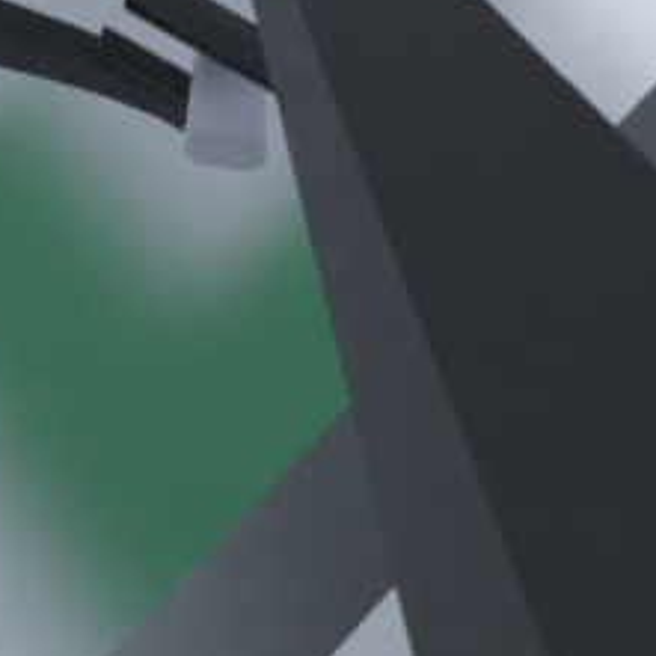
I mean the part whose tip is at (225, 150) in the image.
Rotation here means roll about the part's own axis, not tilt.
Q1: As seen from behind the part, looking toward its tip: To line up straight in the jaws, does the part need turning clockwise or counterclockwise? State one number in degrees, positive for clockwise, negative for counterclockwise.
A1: -24
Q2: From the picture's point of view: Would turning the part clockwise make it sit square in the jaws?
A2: Yes
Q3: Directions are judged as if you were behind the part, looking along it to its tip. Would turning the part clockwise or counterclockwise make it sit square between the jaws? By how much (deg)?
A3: 24° counterclockwise
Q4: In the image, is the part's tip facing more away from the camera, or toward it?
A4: Toward
